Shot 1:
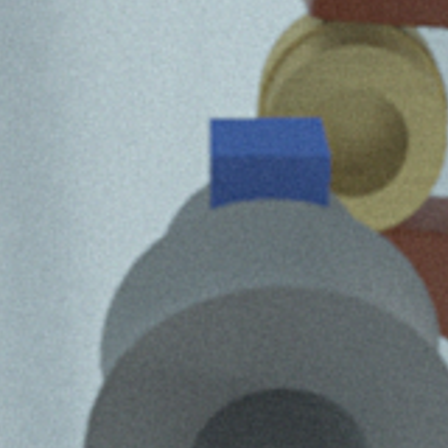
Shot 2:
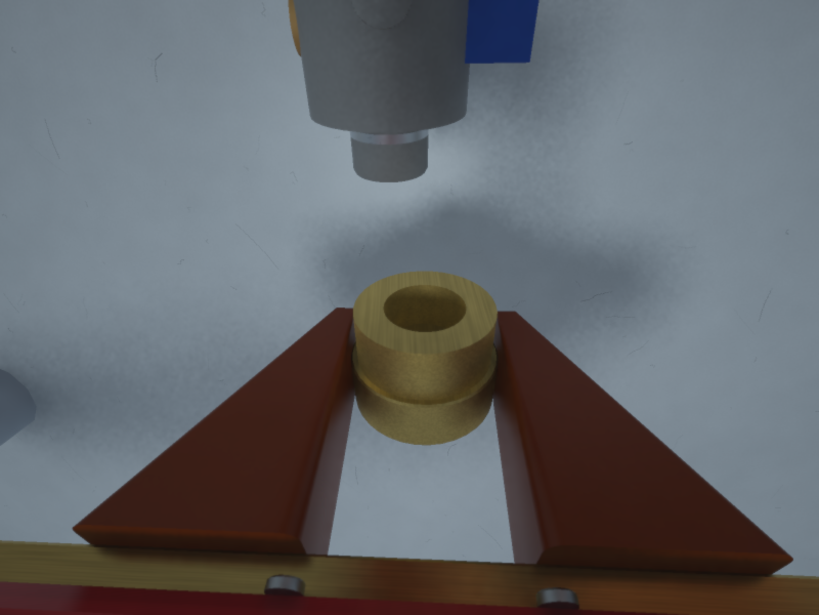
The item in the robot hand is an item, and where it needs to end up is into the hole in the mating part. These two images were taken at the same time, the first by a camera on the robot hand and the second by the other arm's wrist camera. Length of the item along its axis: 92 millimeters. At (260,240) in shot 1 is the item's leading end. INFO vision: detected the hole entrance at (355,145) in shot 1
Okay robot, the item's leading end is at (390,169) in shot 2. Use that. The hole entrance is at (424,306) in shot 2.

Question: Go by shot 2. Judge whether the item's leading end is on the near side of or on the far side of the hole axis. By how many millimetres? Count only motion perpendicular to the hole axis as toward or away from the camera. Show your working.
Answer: Shot 2: tip at (390,169), hole at (424,306)
Shot 1: tip at (260,240), hole at (355,145)
Let g be the gap along the axis, d the offset away from shot 2's camera, and s the offset to the right in shot 2
s ≈ -6.5 mm
In shot 2 it looks 27.6 mm out along the axis: 0.82 g + 0.57 d + 0.03 s = 27.6
In shot 1 it looks -15.5 mm across the axis (right is positive): -0.98 d + 0.19 s = -15.5
Solving: g = 23.8 mm, d = 14.6 mm
So: Far side, 14.6 mm
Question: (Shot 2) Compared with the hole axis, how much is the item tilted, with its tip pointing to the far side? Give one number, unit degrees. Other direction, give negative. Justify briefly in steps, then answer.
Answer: If it were straight, the item would be seen about 74° from end-on
It's seen about 71° from end-on
Its rear end leans 74 - 71 = 3° to the near side, so its tip points to the far side
So: 3
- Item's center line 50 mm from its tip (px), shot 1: (276,419)
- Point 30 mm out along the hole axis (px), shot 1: (364,216)
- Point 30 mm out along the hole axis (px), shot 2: (426,156)
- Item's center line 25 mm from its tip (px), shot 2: (385,18)
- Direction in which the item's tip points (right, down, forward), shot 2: [0.01, 0.79, 0.62]
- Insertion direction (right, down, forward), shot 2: [0.01, 0.82, 0.57]
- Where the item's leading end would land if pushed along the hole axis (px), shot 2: (394,272)
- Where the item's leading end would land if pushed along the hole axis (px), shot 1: (264,182)
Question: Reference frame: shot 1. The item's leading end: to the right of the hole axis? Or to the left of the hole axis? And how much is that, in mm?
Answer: Left, 14.9 mm
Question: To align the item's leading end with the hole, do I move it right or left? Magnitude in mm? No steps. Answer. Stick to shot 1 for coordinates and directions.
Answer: Right, 14.9 mm
